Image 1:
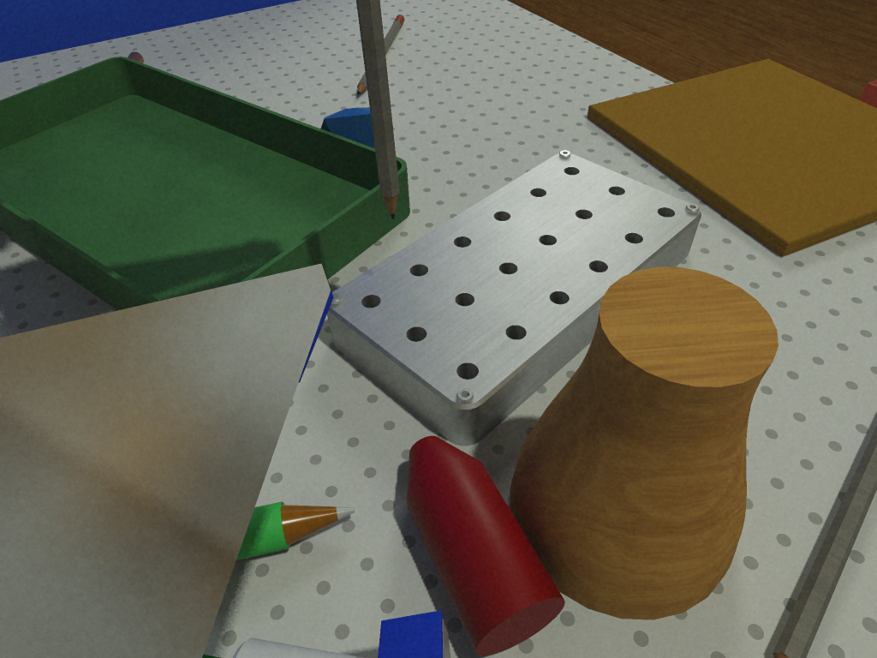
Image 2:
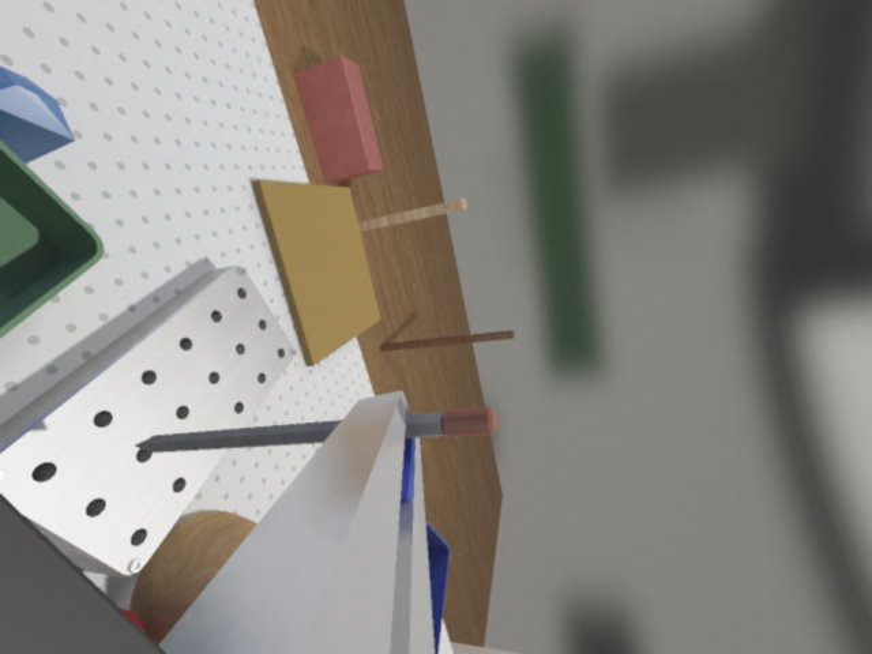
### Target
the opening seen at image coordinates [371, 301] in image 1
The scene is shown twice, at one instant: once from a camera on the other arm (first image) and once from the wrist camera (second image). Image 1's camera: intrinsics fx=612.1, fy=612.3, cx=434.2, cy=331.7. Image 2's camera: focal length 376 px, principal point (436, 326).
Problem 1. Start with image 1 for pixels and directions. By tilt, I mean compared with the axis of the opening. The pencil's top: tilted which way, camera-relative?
Away from the camera.

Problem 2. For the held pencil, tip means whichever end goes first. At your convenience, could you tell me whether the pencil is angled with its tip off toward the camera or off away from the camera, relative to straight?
Toward

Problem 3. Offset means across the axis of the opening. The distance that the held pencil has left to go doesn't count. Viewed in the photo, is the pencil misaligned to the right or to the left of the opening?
Right

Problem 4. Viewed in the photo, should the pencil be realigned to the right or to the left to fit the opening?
Left

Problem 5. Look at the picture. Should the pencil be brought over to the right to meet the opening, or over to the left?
left

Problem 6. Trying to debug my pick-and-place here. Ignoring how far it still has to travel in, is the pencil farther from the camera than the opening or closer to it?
Farther

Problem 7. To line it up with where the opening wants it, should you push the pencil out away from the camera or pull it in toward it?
Pull in

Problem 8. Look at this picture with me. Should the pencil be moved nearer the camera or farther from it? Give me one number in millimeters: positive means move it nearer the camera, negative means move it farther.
+6 mm
